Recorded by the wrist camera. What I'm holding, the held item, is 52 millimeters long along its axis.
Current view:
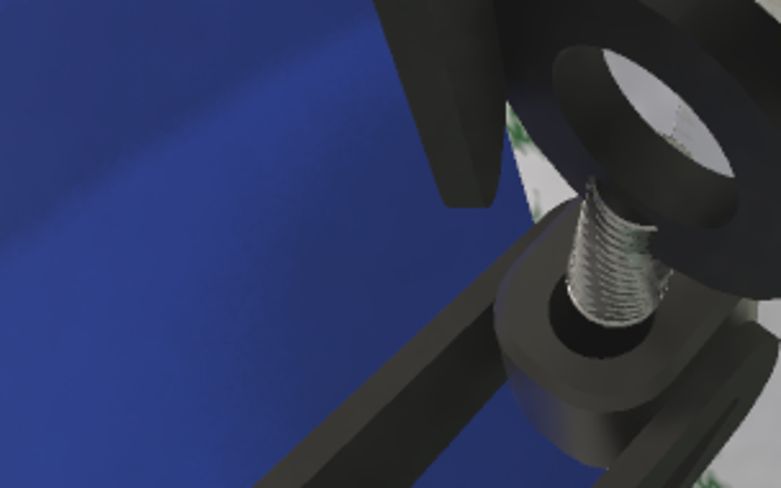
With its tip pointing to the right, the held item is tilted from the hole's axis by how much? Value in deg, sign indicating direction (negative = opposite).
-9

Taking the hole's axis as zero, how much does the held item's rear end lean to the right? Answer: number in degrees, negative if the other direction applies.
+9

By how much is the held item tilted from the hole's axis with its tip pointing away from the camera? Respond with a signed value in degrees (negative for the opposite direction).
+4

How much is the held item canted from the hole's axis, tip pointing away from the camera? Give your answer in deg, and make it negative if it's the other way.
+4

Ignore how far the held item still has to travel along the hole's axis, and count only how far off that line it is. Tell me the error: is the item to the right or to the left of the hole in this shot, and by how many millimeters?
To the right, 1.5 millimeters

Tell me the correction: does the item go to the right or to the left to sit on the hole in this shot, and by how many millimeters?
To the left, 1.5 millimeters
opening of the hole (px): (602, 307)
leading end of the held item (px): (614, 281)
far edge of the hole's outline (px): (596, 259)
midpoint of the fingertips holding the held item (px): (667, 152)
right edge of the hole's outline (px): (656, 300)
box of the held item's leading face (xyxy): [566, 237, 662, 328]
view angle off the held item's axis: 23°
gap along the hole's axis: 6.0 mm
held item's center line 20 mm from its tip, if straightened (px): (603, 181)
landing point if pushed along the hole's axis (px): (617, 307)
